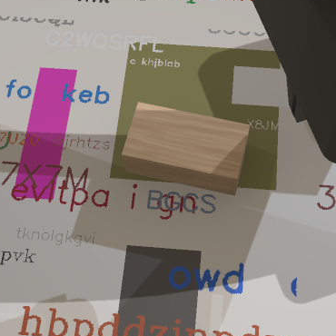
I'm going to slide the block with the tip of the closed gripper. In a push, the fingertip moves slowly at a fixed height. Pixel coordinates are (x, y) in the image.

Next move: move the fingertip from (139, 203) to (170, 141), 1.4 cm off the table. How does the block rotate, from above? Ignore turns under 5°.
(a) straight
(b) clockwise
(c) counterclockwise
b

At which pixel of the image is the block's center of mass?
(186, 148)

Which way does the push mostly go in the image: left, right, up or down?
up
